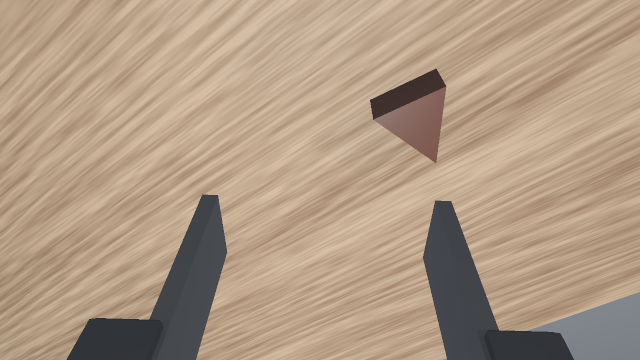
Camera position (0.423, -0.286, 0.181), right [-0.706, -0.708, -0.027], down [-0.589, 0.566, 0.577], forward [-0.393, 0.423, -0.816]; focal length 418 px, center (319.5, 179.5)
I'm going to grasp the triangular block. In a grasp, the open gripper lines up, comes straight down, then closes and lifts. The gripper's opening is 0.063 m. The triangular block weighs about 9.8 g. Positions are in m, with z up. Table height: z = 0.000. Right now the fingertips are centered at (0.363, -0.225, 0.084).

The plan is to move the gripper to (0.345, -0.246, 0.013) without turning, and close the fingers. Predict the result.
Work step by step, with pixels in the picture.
Open fingertips: (319, 114) and (462, 117)
Their height above the table: 0.013 m
Way in: clear.
The fingers overlap it by 0.007 m from their tips.
Width at the pads: 0.029 m
Once gripped, the pads press on it head-on.
Weight: about 9.8 g
Center of mass: (414, 114), 0.002 m horizontally from the middle of where it's gripped
The pads can hold that.
Answer: It's held firmly, and lifts cleanly.
